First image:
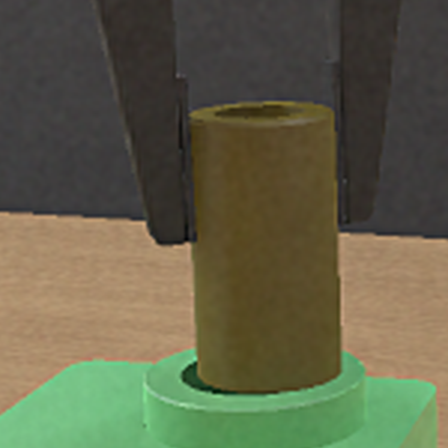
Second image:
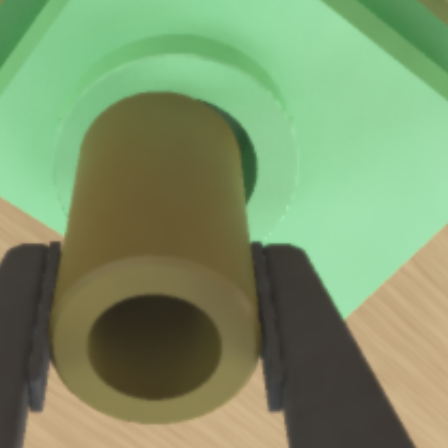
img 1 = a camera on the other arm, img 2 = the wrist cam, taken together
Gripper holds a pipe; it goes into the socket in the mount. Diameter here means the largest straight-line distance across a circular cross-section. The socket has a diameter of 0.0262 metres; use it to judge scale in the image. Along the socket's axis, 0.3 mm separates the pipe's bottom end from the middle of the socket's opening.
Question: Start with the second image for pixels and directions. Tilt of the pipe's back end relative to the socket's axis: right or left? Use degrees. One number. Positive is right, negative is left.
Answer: -1

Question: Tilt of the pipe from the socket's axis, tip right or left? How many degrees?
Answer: right, 1°

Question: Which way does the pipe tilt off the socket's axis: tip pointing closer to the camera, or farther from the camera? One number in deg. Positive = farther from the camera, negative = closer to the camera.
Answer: 0

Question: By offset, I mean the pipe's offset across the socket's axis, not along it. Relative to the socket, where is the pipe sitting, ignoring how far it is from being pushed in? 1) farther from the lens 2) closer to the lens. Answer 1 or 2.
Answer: 2
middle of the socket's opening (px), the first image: [253, 371]
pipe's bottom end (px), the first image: [269, 370]
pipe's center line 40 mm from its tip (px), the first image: [261, 147]
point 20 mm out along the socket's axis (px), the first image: [248, 262]
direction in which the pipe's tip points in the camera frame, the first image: [0.05, 0.98, 0.17]
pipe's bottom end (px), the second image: [159, 166]
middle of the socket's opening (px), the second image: [175, 172]
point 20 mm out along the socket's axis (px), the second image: [177, 238]
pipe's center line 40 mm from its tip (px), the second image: [155, 317]
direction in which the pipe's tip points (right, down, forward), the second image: [0.01, -0.55, 0.84]
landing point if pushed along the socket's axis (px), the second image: [159, 165]
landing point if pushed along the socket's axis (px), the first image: [269, 371]

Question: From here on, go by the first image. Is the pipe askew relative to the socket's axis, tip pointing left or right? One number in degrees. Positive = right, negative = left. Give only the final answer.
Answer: -1
